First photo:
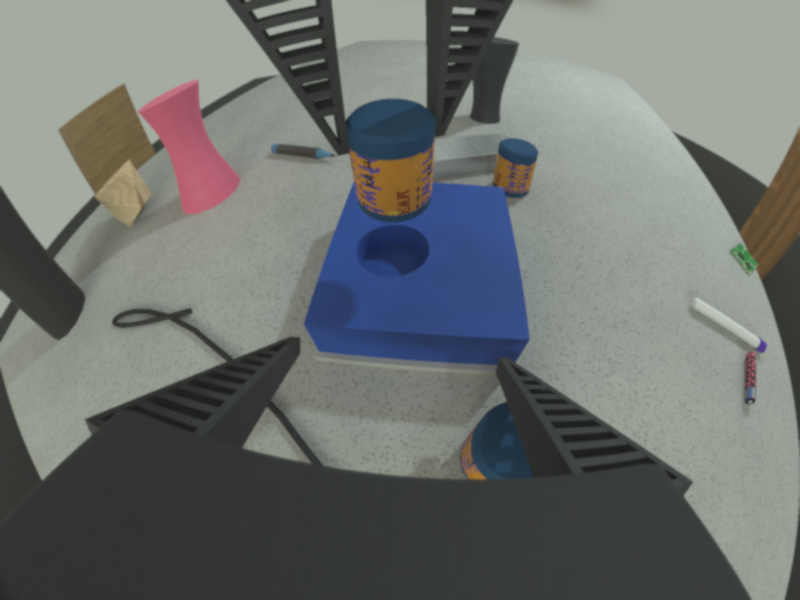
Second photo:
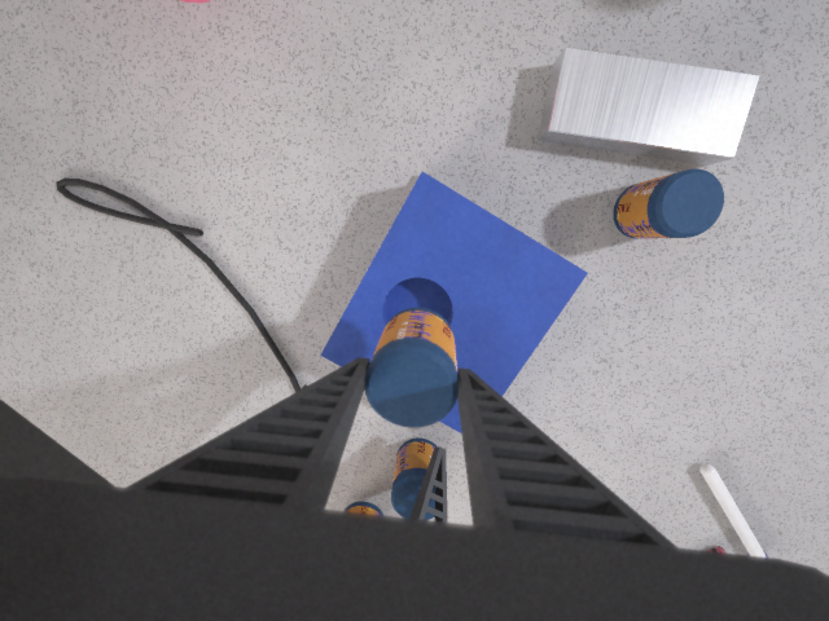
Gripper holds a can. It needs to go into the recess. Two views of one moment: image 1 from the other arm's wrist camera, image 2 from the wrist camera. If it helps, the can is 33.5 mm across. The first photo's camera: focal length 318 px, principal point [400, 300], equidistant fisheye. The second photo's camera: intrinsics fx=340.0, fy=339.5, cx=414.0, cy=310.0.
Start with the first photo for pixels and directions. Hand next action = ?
Swing the can's tail end 8° farther from the camera, pivoting on its leading end. Shift the can 0.0030 m left and 0.0044 m farther from the camera. Then push it straight in.
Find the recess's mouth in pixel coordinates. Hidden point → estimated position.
[392, 248]
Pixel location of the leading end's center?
[394, 198]
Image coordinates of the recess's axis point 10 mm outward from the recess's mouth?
[391, 235]
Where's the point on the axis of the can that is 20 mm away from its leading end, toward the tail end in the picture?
[392, 164]
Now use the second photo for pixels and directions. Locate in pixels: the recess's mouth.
[417, 312]
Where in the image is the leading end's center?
[418, 339]
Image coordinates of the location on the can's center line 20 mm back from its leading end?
[415, 359]
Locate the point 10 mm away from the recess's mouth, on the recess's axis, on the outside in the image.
[417, 316]
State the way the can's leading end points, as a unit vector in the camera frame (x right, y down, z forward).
[0.07, -0.33, 0.94]
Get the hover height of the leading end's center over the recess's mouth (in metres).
0.0371
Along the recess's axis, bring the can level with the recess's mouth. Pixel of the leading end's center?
[419, 321]
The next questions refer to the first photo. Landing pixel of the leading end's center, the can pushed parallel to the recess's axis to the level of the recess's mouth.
[398, 253]
